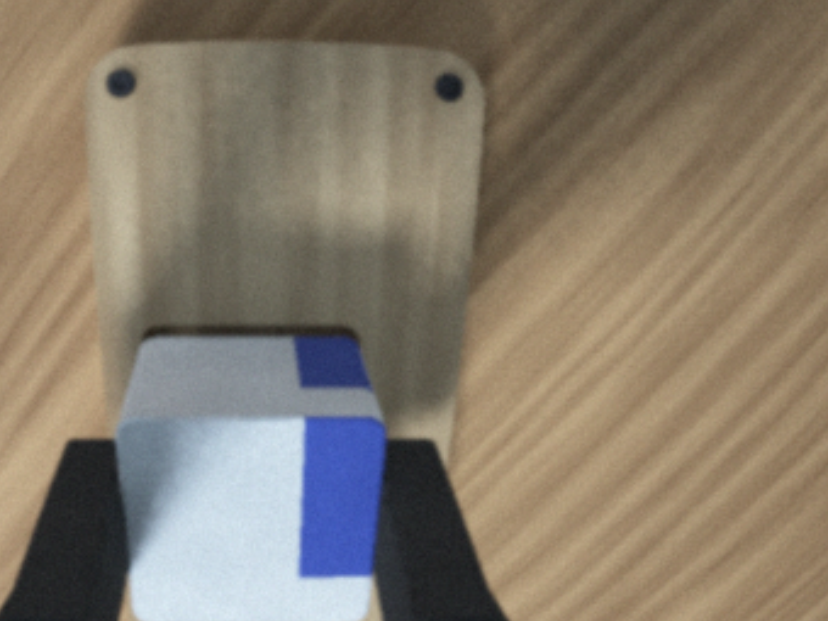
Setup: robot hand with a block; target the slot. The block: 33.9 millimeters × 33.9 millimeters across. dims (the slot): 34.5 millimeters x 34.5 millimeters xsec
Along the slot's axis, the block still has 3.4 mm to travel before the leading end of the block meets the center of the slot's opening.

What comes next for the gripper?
It's lined up and straight, so slide it straight in.

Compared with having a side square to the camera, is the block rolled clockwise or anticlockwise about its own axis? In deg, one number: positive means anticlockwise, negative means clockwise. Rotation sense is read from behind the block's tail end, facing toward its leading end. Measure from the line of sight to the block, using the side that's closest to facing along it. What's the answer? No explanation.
-1
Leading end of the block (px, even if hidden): [250, 434]
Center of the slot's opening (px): [250, 423]
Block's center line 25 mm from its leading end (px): [251, 523]
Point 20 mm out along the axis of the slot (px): [250, 489]
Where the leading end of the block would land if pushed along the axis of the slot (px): [250, 424]
